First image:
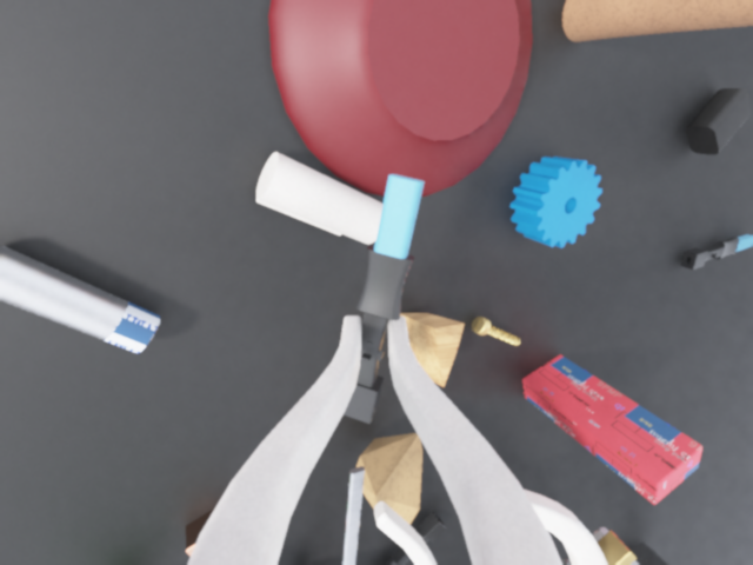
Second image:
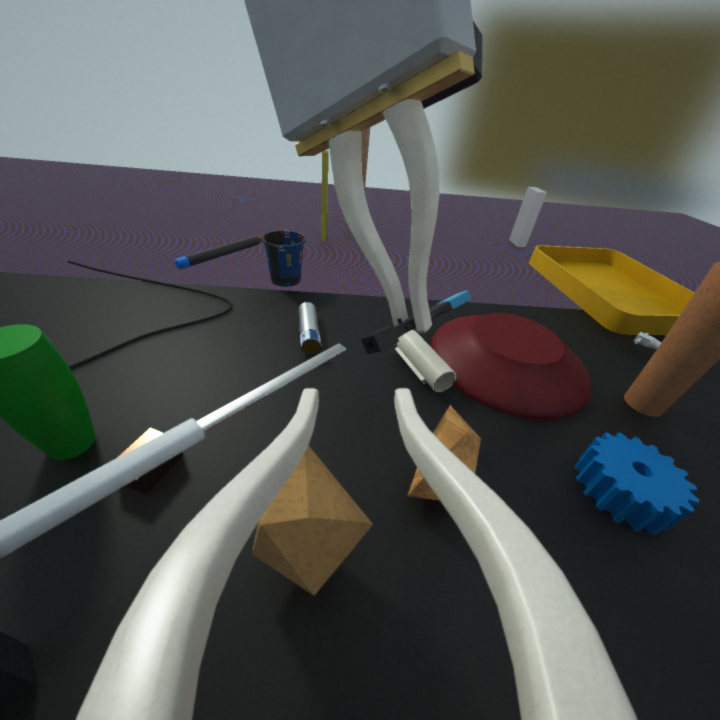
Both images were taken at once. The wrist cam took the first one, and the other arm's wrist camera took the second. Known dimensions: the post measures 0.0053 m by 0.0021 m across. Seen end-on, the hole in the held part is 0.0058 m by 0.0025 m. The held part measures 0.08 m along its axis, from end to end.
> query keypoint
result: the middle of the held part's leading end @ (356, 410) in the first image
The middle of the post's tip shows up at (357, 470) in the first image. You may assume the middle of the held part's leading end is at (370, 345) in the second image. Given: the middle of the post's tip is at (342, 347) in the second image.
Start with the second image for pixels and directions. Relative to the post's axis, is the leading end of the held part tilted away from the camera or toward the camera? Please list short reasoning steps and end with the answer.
Leading end at (370, 345)
50 mm back along its center line: (433, 312)
If it were straight, that would be at (426, 311)
The difference has a component of 6.4 px toward the camera
At about 1.38 px/mm, that's 6.4 / 1.38 = 4.6 mm
Its rear end leans asin(4.6 / 50) = 5° that way, so its leading end points away from the camera
=> Away
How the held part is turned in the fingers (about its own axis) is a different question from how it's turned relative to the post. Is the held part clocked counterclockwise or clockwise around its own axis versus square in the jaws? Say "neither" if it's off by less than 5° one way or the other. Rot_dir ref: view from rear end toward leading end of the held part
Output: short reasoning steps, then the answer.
Across its leading end, its midline runs from (366, 336) to (373, 353)
Square in the fingers, that would run from (368, 336) to (372, 353)
So it's rolled about 15° clockwise
=> Clockwise
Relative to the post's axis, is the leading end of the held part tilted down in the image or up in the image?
Up
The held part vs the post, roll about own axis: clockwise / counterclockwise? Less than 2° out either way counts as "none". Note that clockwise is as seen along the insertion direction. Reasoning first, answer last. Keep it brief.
Across its leading end, its midline runs from (366, 336) to (373, 353)
Matched to the post, that would run from (371, 337) to (369, 351)
So it's rolled about 41° clockwise
=> Clockwise
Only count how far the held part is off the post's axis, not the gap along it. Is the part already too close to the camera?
No
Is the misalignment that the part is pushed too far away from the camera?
Yes
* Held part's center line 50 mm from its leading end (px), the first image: (385, 276)
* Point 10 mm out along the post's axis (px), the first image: (359, 447)
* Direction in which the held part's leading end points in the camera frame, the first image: [-0.19, 0.93, 0.33]
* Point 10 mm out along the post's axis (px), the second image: (357, 338)
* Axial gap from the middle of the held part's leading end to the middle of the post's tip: 18.9 mm
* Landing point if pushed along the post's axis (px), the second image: (343, 361)
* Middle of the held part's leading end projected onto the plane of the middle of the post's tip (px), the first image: (353, 453)
